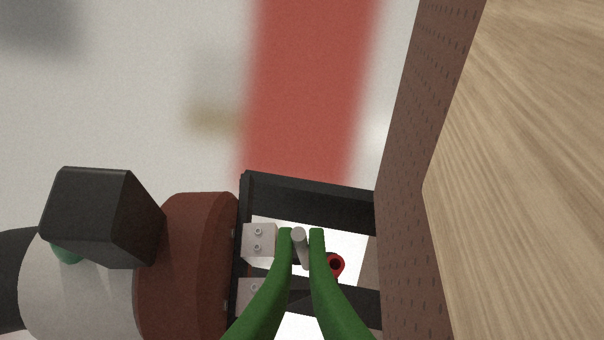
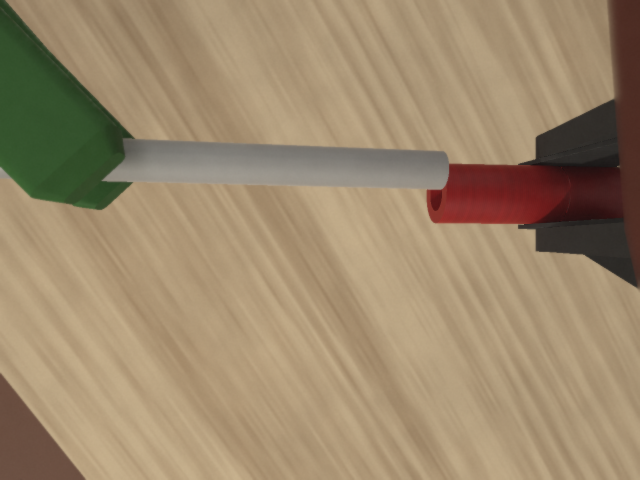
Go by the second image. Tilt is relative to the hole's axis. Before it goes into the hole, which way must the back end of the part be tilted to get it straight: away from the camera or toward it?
The back end must be tilted 3.9° away from the camera.
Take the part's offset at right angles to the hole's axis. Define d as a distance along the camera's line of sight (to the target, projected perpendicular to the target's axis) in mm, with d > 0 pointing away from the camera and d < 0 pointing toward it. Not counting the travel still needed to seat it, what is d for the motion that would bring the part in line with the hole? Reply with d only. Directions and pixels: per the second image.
12.4
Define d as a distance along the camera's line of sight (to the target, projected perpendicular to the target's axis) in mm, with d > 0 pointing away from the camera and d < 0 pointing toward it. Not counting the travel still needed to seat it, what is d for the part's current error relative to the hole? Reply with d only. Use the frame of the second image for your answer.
-12.4
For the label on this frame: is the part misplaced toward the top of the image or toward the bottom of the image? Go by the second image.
Top
